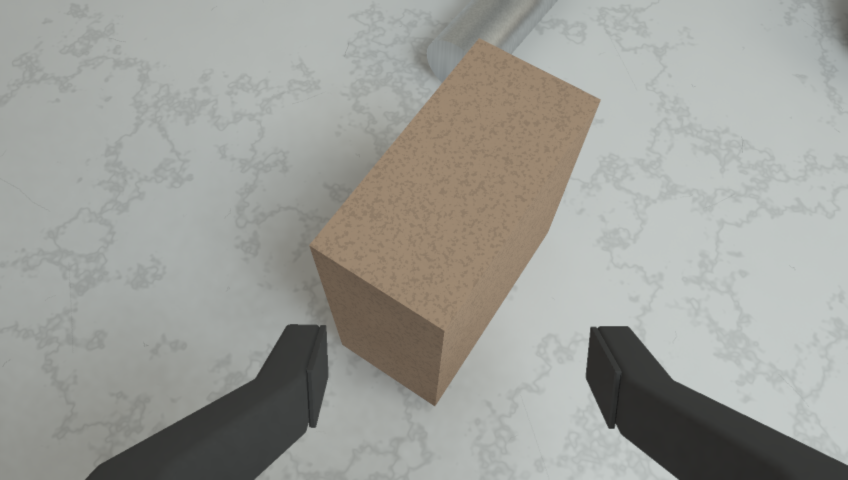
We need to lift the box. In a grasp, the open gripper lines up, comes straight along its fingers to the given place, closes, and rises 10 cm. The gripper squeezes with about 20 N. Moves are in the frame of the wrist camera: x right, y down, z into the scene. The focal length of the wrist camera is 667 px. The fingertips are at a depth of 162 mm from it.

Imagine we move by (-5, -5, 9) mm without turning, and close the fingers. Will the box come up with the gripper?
No.
